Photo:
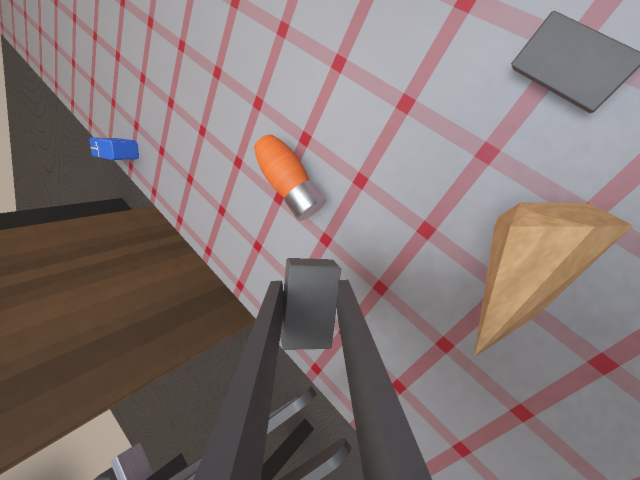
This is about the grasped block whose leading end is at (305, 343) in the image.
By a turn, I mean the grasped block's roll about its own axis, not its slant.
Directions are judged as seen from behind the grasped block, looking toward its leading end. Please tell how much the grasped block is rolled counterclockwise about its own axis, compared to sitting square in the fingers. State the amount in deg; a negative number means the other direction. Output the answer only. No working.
11

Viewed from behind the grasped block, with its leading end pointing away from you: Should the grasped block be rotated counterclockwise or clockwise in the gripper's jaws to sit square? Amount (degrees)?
11° clockwise

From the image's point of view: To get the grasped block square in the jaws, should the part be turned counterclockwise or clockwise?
Clockwise

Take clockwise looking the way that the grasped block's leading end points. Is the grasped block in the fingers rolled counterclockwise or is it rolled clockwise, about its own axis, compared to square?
Counterclockwise
